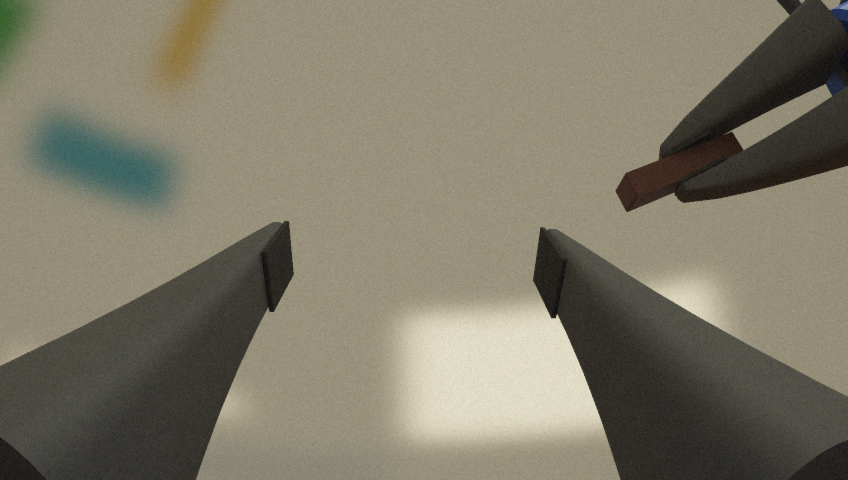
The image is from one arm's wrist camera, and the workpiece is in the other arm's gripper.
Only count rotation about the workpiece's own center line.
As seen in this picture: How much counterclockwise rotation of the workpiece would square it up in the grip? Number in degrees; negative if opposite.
0.0
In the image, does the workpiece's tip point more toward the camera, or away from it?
Toward
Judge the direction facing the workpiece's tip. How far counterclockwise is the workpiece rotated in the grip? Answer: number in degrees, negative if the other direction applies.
0.0
